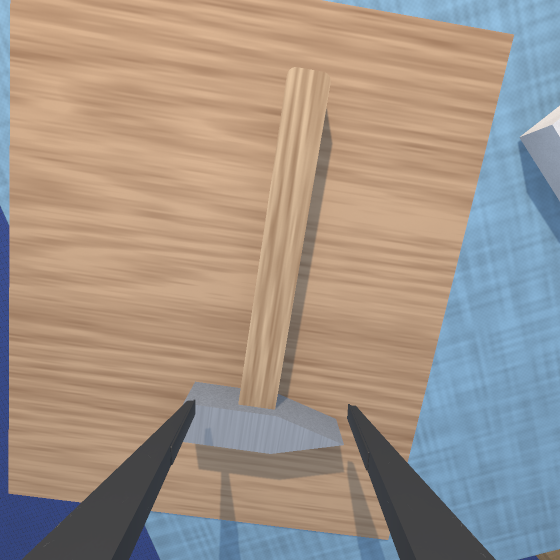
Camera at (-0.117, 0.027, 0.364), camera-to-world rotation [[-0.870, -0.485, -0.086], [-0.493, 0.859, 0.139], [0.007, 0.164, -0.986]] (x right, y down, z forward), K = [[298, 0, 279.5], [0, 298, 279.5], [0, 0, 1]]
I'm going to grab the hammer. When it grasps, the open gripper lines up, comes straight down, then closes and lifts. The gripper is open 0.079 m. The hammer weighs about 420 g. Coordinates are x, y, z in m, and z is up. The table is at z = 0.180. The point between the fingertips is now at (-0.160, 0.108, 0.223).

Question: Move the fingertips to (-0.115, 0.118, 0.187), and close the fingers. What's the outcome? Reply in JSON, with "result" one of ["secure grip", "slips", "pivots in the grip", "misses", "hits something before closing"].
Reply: {"result": "hits something before closing"}
